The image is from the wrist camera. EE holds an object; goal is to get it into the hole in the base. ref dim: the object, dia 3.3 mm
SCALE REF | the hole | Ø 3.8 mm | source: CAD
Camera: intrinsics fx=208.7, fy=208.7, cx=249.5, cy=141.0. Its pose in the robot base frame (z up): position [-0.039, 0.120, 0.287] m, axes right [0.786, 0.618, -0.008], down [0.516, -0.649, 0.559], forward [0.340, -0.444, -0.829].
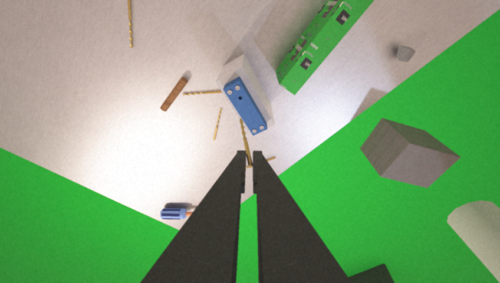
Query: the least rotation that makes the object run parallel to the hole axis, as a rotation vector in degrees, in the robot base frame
[1, -11, 0]
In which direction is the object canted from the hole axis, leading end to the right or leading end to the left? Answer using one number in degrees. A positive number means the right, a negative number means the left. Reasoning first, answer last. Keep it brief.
Leading end at (241, 119)
50 mm back along its center line: (249, 158)
If it were straight, that would be at (237, 153)
The difference has a component of 11.9 px to the right
At about 1.42 px/mm, that's 11.9 / 1.42 = 8.4 mm
Its tail end leans asin(8.4 / 50) = 10° that way, so its leading end points to the left
=> -10
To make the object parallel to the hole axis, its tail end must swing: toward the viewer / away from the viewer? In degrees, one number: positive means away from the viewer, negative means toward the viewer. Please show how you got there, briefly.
If it were straight, the object would be seen about 28° from end-on
It's seen about 34° from end-on
Its tail end leans 34 - 28 = 6° away from the viewer, so its leading end points toward the viewer
=> -6
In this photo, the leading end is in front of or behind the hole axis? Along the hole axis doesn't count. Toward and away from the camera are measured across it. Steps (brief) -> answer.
Leading end at (241, 119), hole at (240, 98)
Gap along the axis ≈ 41.8 mm
Pushed straight in, it lands at (242, 100)
Its miss has a component of 2.4 px away from the viewer
Scale that way ≈ 0.89 px/mm
Offset = 2.4 / 0.89 = 2.7 mm
=> behind
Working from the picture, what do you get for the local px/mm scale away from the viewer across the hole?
0.9
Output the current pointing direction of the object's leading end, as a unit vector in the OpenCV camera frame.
[-0.15, -0.64, 0.76]
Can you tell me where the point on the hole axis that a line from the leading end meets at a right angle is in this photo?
(238, 116)
